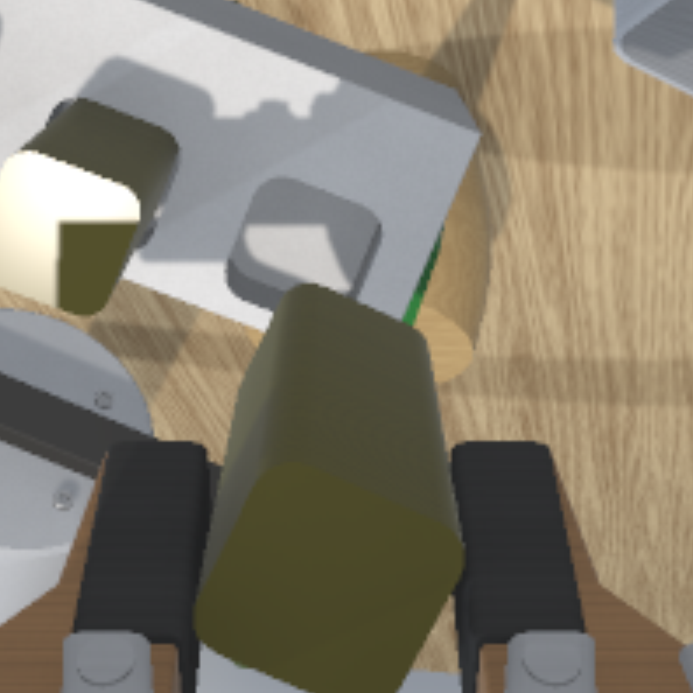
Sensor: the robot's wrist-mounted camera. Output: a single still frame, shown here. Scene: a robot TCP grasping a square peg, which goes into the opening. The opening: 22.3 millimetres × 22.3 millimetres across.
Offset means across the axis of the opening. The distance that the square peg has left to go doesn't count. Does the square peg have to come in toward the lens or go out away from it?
out
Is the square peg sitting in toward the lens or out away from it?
in
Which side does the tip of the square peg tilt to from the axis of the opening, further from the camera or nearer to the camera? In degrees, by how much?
Nearer, 1°
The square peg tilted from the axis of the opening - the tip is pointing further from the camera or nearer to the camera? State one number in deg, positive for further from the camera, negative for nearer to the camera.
-1
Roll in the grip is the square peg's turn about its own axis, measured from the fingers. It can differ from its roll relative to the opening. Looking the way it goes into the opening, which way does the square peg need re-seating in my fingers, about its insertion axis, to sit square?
Counterclockwise
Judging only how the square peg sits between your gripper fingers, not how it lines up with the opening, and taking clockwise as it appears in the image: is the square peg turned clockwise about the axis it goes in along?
Yes
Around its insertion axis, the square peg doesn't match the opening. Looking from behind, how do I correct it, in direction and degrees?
Counter-clockwise by 3°
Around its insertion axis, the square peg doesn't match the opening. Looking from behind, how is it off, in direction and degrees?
Clockwise by 3°
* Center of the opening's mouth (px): (303, 253)
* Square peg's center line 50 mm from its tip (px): (328, 582)
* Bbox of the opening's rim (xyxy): [215, 167, 392, 338]
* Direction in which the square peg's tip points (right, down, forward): [0.01, -0.21, 0.98]
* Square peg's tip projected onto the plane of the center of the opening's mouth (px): (332, 249)
